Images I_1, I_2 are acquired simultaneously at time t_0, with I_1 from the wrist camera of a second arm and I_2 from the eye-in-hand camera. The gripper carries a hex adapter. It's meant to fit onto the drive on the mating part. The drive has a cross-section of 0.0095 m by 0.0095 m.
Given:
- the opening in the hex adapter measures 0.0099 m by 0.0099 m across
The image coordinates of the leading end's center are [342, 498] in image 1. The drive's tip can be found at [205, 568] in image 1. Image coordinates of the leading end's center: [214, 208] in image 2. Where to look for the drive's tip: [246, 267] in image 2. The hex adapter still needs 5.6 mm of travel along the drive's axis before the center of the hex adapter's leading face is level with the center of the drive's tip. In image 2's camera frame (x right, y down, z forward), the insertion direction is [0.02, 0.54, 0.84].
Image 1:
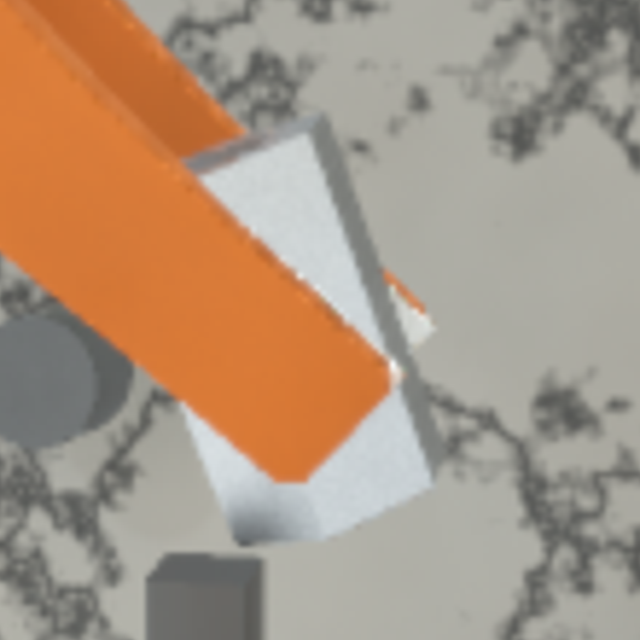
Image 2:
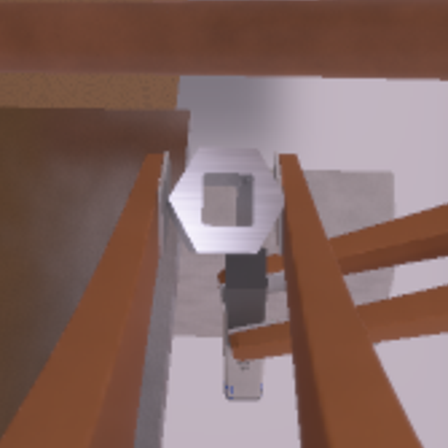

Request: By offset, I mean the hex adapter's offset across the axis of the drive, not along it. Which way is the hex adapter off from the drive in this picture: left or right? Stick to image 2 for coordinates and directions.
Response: left
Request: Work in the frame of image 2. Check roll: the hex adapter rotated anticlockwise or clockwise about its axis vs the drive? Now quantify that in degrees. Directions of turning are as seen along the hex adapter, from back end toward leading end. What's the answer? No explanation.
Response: 0°
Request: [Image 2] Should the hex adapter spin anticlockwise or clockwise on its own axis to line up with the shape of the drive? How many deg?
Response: 0°
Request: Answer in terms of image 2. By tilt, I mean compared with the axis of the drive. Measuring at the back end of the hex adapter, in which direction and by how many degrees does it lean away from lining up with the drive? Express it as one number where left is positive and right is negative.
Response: -5°
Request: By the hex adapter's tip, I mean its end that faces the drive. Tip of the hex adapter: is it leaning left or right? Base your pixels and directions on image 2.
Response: Left.
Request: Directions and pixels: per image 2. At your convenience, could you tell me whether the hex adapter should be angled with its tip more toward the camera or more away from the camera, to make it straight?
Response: Toward
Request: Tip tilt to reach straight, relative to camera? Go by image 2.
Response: 20° toward the camera.
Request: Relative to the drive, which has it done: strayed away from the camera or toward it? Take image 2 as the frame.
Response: away
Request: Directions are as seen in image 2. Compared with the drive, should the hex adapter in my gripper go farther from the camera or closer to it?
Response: It should go closer to the camera.
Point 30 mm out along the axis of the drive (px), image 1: [203, 245]
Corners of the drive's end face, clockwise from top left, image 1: [167, 551], [264, 557], [245, 586], [143, 580]
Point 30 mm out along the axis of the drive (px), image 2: [247, 216]
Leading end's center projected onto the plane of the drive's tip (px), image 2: [215, 218]
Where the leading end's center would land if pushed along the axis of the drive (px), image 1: [342, 554]
